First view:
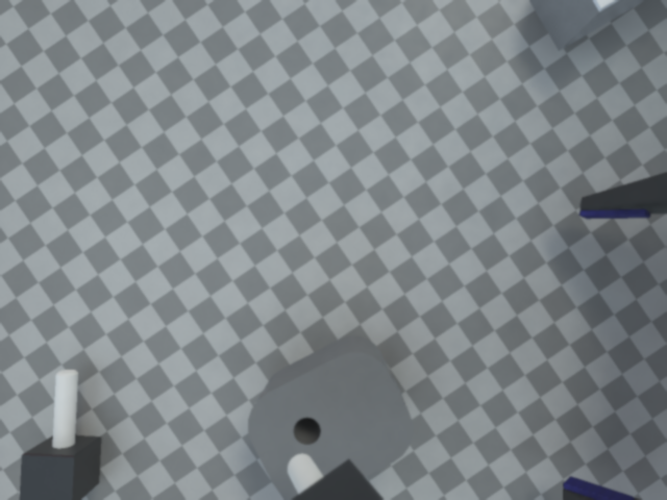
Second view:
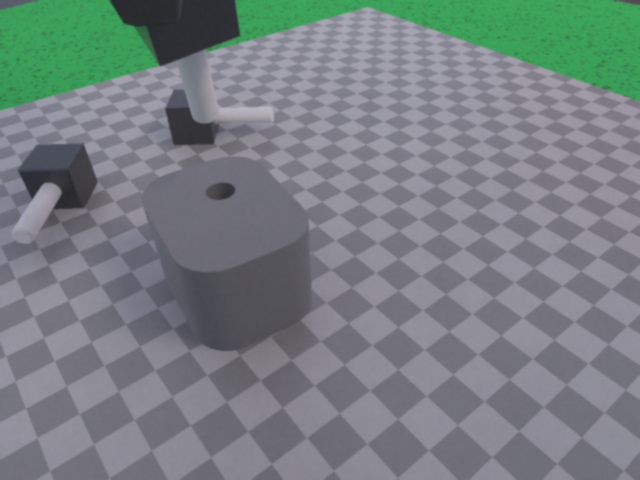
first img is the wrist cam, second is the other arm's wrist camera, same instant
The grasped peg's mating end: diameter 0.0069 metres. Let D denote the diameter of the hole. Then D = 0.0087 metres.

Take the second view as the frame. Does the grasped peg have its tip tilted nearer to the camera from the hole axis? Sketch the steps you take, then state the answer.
If it were straight, the grasped peg would be seen about 64° from end-on
It's seen about 44° from end-on
Its tail end leans 64 - 44 = 20° nearer to the camera, so its tip points further from the camera
Answer: No
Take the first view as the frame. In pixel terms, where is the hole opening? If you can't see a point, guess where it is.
(307, 431)
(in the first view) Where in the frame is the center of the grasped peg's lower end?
(299, 466)
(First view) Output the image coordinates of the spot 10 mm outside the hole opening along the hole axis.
(304, 443)
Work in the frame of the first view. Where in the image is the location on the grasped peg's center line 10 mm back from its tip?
(309, 483)
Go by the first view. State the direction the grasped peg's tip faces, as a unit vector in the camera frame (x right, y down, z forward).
[-0.34, 0.01, 0.94]
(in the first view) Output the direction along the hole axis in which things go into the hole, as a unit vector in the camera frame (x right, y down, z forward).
[0.00, 0.00, 1.00]
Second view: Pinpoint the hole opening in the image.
(220, 191)
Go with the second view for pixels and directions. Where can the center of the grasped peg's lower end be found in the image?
(206, 115)
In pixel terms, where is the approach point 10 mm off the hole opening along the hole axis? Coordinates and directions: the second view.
(215, 161)
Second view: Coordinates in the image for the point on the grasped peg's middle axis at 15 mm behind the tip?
(194, 69)
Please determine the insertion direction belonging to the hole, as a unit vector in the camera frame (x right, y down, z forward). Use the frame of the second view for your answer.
[0.02, 0.75, 0.66]
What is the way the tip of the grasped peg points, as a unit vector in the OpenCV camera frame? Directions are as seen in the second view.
[-0.01, 0.49, 0.87]
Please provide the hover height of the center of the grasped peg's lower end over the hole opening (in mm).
24.1
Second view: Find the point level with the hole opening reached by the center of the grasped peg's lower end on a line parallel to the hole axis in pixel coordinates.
(219, 191)
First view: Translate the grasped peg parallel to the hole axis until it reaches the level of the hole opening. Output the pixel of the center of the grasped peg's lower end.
(307, 431)
